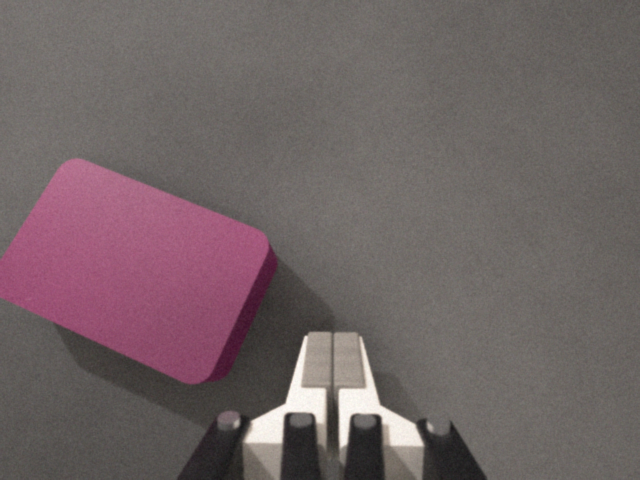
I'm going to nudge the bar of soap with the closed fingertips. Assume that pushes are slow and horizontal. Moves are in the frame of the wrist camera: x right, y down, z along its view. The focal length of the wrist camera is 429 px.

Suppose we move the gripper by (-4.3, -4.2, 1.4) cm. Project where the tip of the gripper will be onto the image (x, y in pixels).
(209, 233)

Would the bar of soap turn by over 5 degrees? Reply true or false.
true
